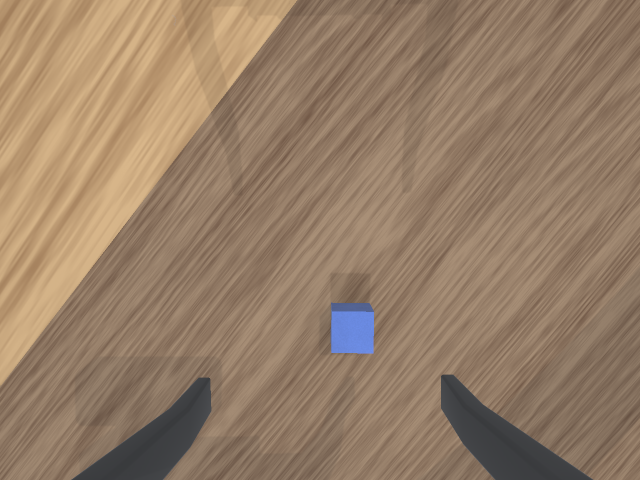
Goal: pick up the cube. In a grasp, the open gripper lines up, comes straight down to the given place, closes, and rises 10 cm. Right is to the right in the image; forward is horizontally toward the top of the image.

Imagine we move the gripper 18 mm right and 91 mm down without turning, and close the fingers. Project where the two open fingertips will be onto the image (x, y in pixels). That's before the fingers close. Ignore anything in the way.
[282, 329] and [429, 327]

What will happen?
It's held firmly, and lifts cleanly.
